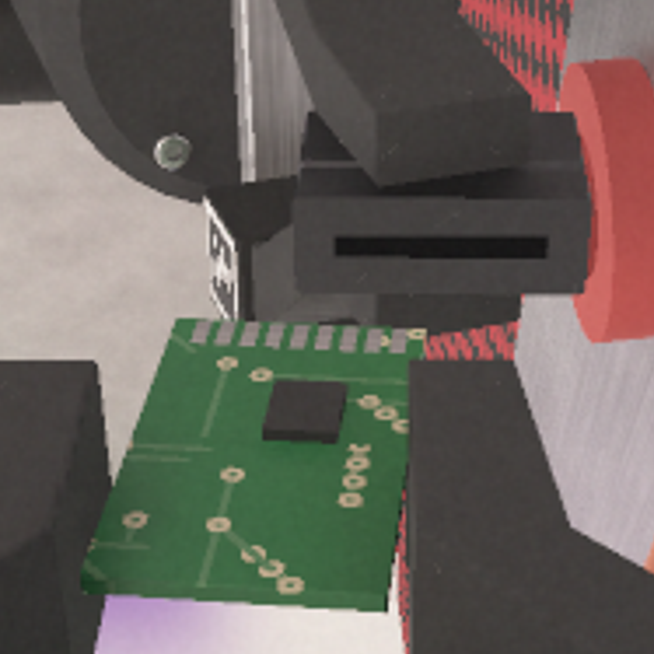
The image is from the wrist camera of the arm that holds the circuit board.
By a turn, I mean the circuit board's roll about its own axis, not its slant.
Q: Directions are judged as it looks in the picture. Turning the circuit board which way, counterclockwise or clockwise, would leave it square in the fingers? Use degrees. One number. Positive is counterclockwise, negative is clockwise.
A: 0
